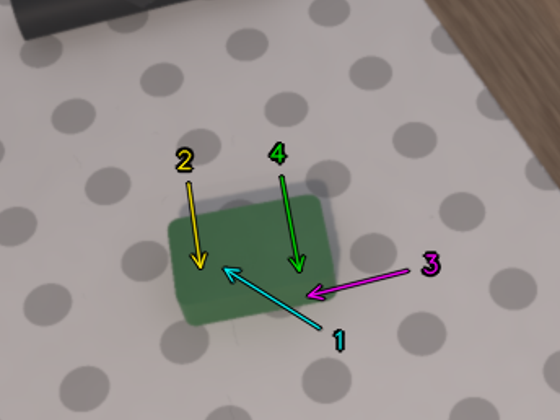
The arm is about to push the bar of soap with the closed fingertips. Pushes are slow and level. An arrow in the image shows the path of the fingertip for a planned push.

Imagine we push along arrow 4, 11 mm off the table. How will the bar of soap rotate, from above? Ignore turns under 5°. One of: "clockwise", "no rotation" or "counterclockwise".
clockwise

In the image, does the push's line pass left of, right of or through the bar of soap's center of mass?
Right of it

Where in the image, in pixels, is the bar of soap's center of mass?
(252, 259)

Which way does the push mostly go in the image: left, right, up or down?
down

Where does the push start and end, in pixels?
From (281, 176) to (299, 270)
